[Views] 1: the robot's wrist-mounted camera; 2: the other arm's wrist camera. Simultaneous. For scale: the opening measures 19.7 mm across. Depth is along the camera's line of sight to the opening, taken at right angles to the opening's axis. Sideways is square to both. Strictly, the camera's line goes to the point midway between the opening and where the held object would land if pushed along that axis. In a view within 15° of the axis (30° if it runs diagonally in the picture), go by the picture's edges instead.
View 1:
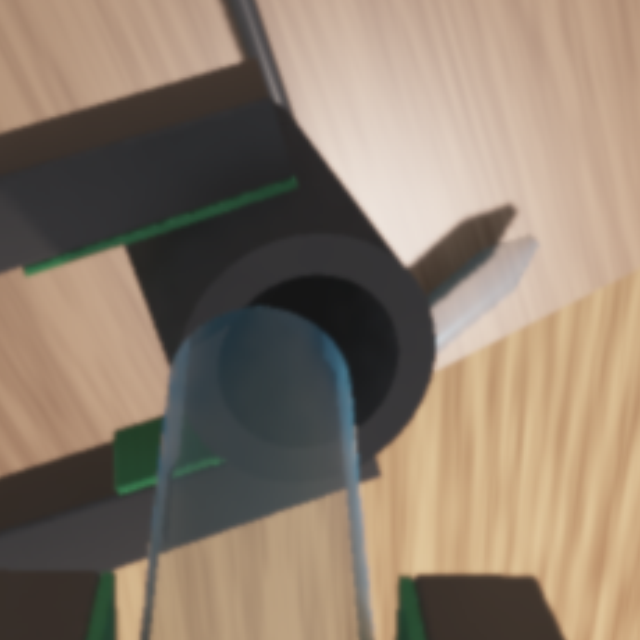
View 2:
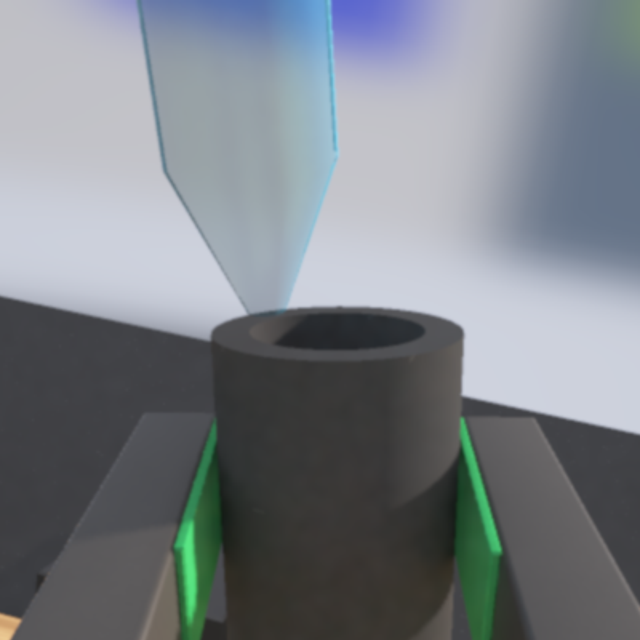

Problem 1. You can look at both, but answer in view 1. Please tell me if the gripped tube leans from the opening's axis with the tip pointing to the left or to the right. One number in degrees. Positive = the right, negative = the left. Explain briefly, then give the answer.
Tip at (259, 326)
50 mm back along its center line: (257, 596)
If it were straight, that would be at (389, 583)
The difference has a component of 121.9 px to the left
At about 13.11 px/mm, that's 121.9 / 13.11 = 9.3 mm
Its rear end leans asin(9.3 / 50) = 11° that way, so its tip points to the right
So: +11
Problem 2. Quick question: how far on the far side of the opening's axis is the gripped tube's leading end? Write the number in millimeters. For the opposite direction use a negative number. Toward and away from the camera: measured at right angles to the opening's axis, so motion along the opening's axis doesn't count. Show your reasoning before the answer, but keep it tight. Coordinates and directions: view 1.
View 1: tip at (259, 326), opening at (309, 364)
View 2: tip at (266, 309), opening at (337, 329)
Let g be the gap along the axis, d the offset away from view 1's camera, and s the offset to the right in view 1
s ≈ -2.8 mm
In view 1 it looks -5.8 mm out along the axis: 0.46 g + 0.89 d + 0.02 s = -5.8
In view 2 it looks 2.3 mm out along the axis: 0.98 g + 0.03 d + 0.21 s = 2.3
Solving: g = 3.2 mm, d = -8.1 mm
So: -8.1
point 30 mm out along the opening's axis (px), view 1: (383, 499)
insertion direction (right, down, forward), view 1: [-0.21, -0.58, 0.79]
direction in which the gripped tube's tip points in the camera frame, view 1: [-0.01, -0.60, 0.80]
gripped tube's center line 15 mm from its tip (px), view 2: (251, 165)
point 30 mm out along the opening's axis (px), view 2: (335, 35)
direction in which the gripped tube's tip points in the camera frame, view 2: [0.06, 0.85, 0.53]
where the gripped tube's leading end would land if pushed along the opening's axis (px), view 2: (267, 338)
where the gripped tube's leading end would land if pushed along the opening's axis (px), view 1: (253, 314)
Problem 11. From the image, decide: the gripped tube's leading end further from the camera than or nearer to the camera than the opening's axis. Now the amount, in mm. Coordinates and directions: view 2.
3.6 mm nearer
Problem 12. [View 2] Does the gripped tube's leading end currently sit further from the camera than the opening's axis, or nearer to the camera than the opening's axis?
nearer
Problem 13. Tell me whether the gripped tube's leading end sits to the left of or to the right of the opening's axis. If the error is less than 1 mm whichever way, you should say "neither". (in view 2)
left
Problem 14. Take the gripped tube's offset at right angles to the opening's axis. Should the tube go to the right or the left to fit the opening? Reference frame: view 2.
It should go to the right.
